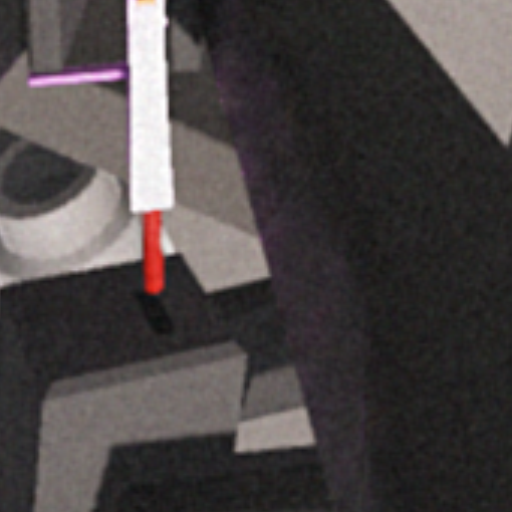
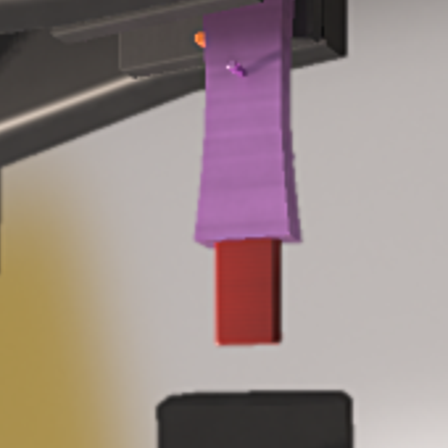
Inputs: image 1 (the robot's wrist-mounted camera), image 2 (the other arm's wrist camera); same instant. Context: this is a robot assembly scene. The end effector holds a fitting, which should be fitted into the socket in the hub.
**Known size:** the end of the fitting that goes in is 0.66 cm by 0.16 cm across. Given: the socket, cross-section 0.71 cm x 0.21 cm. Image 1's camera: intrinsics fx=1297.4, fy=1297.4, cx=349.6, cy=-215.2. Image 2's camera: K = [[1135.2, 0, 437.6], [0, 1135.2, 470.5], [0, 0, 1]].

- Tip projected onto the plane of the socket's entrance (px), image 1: (147, 312)
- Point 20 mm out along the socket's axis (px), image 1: (172, 112)
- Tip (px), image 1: (152, 270)
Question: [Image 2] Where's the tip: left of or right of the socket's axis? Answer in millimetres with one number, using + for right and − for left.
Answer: -0.2
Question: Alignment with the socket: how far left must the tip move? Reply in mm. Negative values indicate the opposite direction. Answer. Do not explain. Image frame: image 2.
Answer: -0.2
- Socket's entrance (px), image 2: (251, 393)
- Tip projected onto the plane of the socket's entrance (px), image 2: (249, 392)
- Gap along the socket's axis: 4.4 mm
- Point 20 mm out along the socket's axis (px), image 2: (246, 172)
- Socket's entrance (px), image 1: (153, 309)
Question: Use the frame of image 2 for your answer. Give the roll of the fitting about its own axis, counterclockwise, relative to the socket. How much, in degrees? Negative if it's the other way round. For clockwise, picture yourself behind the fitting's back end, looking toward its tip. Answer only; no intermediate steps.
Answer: -16
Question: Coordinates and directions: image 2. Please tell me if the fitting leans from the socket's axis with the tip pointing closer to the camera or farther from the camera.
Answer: Closer
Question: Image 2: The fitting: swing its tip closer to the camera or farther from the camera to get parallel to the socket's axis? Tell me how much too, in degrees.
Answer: Farther, 7°
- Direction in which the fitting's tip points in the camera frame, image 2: [0.01, 1.00, -0.03]
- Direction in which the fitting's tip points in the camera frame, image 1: [-0.01, 0.96, 0.27]
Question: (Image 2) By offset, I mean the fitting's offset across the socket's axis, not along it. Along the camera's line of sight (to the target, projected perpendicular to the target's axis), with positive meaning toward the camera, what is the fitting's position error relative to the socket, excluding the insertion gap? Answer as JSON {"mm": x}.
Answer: {"mm": -0.6}
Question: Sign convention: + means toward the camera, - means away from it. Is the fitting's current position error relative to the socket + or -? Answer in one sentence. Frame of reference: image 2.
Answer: The error is -.
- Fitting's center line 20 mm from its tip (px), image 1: (145, 72)
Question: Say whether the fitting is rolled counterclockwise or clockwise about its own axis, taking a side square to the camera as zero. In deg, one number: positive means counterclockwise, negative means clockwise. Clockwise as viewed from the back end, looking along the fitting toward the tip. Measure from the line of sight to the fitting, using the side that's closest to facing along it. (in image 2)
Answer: -24
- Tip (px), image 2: (248, 344)
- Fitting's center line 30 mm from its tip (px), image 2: (247, 24)
